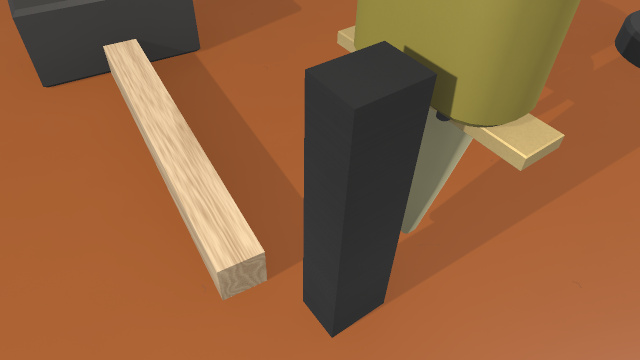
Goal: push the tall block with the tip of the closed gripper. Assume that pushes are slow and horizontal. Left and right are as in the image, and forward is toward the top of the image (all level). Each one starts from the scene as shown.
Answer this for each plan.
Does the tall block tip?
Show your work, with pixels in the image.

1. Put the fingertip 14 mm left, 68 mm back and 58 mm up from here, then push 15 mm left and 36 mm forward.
Center of mass: (353, 214)
Path: (414, 277) to (356, 187)
The push is 74 mm up, and the edge of the base is 13 mm past the center of mass.
Tipping takes table friction over about 0.2, and most tables have more.
Answer: Yes.

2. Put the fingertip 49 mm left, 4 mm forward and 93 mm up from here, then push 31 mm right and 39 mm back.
Center of mass: (353, 214)
Path: (301, 40) to (405, 110)
The push is 108 mm up, and the edge of the base is 12 mm past the center of mass.
Tipping takes table friction over about 0.1, and most tables have more.
Answer: Yes.
